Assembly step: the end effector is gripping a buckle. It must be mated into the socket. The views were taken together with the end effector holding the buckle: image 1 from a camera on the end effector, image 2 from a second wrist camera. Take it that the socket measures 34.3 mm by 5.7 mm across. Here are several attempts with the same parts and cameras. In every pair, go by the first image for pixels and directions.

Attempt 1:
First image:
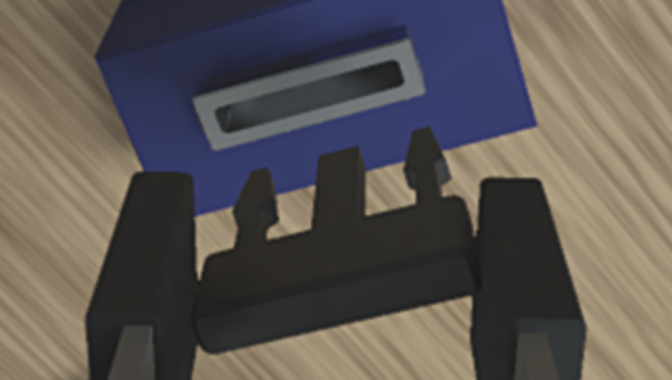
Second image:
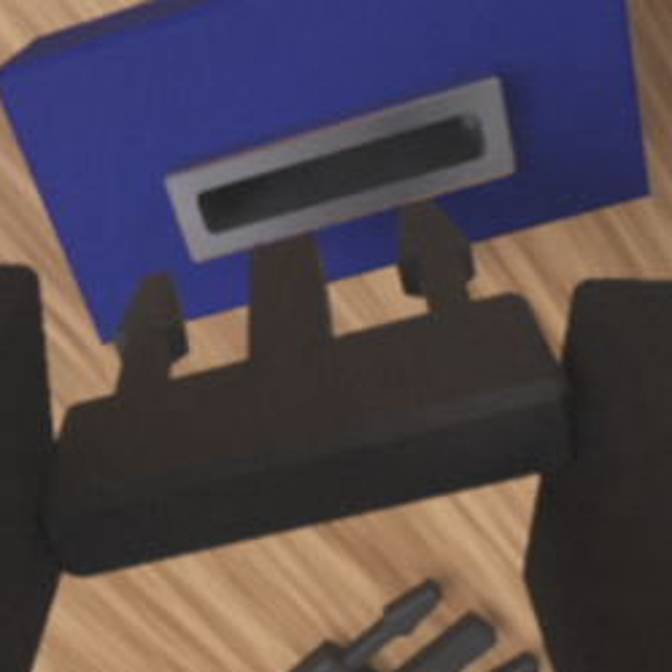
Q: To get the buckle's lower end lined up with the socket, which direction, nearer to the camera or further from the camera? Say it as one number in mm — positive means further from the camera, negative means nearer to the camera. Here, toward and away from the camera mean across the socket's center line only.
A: 2
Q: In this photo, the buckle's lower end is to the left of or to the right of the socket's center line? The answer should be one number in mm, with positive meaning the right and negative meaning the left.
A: 6
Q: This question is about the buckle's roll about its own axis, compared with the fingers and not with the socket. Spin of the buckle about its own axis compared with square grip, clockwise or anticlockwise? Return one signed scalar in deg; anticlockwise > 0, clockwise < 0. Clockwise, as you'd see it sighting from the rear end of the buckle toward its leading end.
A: 17
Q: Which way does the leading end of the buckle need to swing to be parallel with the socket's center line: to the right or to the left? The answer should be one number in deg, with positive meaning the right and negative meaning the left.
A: -2
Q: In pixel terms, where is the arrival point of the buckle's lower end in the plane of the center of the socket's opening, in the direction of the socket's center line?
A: x=342, y=90
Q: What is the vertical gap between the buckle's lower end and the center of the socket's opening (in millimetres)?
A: 24

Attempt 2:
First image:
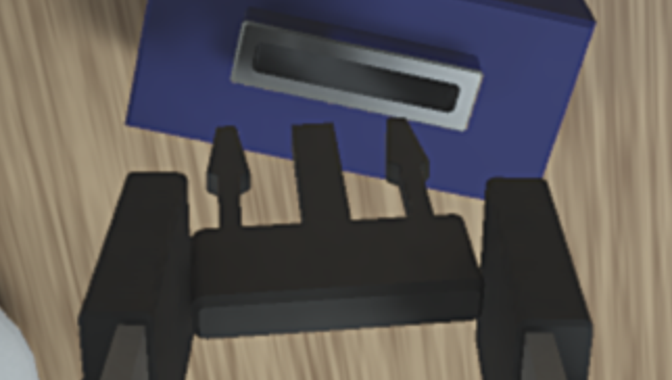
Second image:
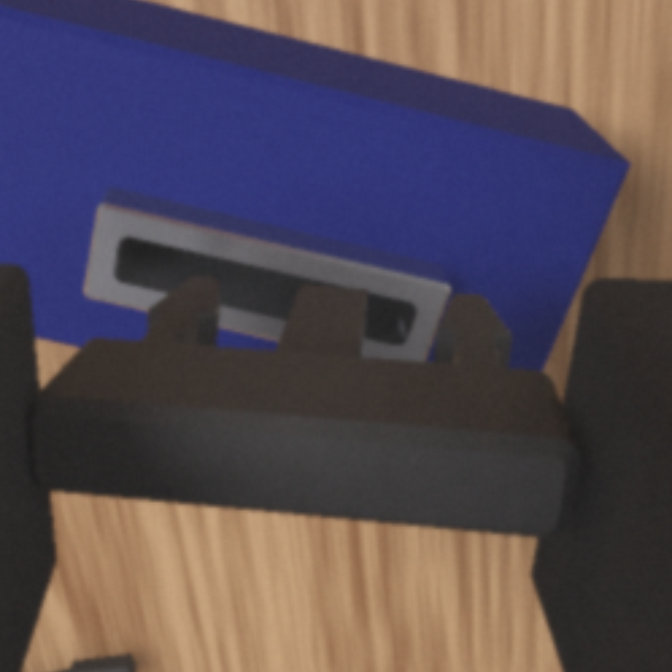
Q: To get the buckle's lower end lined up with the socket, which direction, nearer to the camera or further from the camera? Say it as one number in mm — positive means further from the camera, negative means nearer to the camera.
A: -4
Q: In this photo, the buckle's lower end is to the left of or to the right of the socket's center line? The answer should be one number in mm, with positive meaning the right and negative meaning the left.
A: -7
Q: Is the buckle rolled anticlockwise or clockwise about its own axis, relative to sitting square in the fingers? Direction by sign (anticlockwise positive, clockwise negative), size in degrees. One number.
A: 0
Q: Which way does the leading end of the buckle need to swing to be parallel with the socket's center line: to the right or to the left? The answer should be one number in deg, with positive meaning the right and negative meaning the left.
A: 7
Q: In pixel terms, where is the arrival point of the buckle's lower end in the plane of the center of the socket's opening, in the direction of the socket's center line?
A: x=313, y=97
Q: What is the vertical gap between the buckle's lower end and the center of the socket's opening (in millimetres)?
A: 12

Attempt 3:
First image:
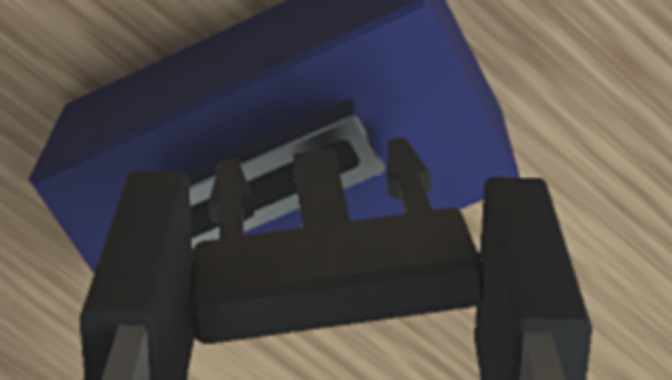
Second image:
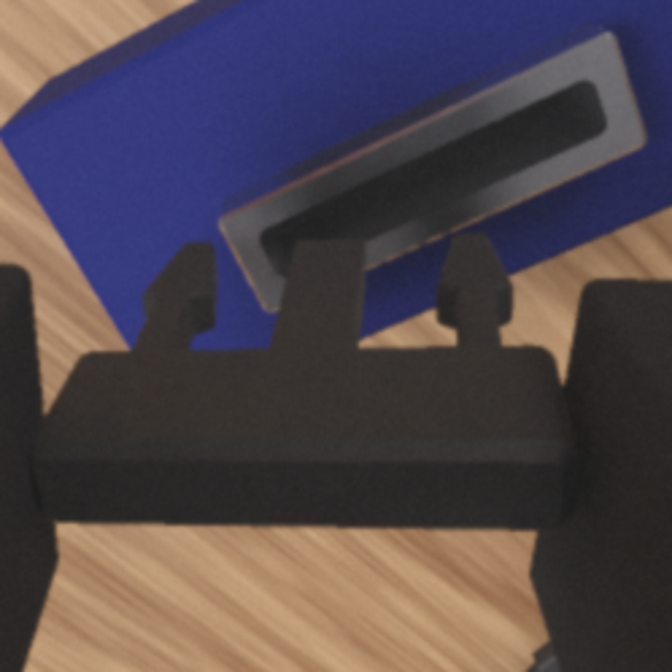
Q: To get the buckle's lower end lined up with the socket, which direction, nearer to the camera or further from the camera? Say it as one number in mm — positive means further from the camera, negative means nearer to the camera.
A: 8
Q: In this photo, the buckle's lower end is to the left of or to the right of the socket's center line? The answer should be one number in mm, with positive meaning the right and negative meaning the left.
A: 8
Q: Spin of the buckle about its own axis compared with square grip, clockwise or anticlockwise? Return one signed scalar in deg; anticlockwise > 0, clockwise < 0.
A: 6
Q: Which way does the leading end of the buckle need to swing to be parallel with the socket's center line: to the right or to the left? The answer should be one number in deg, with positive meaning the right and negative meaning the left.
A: 6
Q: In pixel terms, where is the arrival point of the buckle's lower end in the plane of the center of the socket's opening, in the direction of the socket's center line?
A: x=314, y=155
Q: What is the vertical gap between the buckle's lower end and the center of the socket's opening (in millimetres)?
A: 2

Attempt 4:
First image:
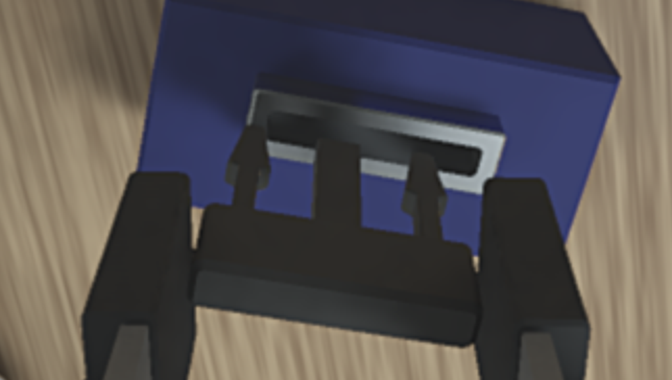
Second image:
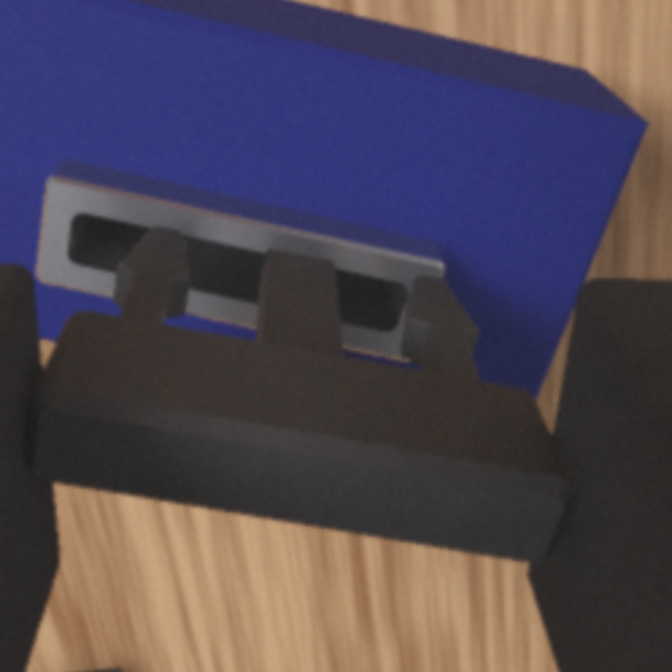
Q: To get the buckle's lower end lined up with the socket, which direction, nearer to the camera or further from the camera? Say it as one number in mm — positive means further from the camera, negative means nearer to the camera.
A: 0
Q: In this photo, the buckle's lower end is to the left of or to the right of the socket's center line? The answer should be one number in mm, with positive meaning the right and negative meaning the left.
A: -6
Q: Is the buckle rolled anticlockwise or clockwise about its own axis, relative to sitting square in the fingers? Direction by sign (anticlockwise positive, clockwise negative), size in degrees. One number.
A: -10
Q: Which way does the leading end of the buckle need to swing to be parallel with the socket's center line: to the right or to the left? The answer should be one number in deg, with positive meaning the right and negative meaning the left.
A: -1
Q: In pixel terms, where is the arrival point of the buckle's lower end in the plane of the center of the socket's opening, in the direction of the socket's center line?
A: x=336, y=148
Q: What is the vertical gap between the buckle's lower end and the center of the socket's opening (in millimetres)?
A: 1

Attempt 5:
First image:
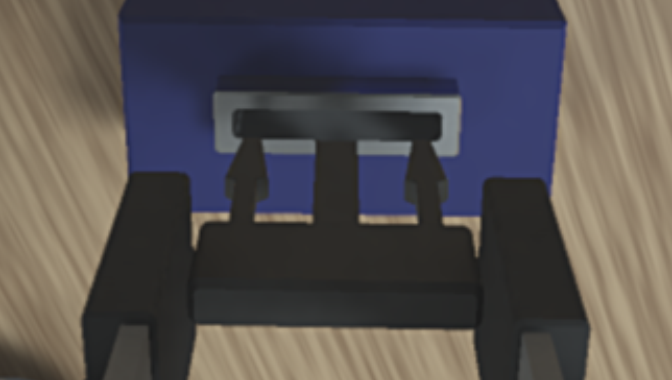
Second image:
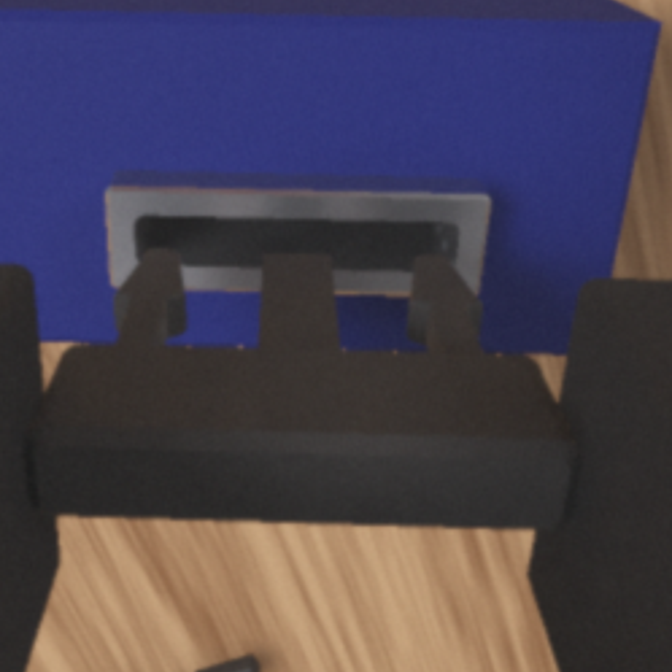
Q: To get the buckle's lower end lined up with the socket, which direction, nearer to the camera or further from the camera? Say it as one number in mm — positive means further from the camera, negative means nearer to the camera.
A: 0
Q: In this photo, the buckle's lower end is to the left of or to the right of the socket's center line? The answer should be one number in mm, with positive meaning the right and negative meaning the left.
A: 0
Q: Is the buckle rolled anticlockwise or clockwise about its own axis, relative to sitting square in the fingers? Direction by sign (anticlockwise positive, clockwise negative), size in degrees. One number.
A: 0
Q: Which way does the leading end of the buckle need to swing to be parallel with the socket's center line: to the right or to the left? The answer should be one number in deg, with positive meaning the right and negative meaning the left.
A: 0
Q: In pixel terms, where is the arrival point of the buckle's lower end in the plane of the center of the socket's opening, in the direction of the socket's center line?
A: x=337, y=125
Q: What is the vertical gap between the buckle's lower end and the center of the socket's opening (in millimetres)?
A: 8
